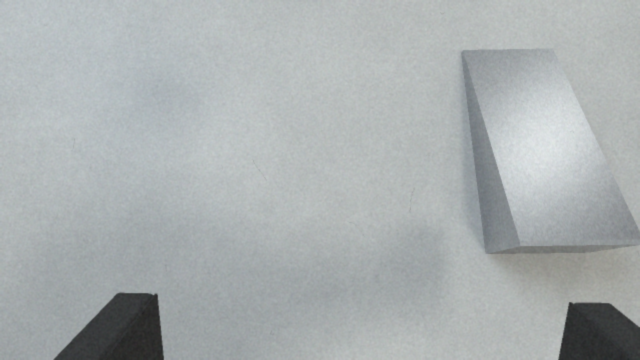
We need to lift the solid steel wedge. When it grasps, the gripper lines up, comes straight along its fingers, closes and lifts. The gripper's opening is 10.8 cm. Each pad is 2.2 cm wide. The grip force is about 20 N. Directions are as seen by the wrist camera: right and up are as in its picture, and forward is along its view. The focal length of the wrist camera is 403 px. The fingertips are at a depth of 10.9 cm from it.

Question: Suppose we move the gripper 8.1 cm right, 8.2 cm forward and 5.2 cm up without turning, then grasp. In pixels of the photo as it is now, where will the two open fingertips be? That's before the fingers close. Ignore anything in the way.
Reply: [400, 155] and [629, 158]

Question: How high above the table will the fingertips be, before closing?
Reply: 0.9 cm

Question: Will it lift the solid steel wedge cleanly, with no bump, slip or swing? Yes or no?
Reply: Yes

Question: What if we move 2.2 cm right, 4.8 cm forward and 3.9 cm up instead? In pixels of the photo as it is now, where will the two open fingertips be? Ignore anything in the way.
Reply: [266, 183] and [543, 188]

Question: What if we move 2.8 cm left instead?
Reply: [58, 329] and [457, 338]

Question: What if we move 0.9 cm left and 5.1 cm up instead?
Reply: [129, 143] and [529, 149]

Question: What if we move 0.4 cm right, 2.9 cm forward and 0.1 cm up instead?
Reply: [204, 295] and [522, 302]

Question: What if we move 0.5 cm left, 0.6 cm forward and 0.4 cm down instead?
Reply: [152, 337] and [532, 345]
